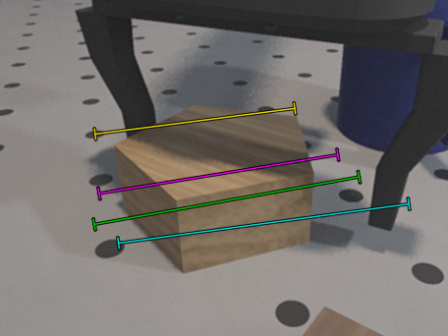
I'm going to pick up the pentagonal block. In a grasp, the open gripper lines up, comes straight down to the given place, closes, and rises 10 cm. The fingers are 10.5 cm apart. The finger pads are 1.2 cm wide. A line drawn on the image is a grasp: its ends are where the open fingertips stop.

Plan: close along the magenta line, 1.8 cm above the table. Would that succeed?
Yes
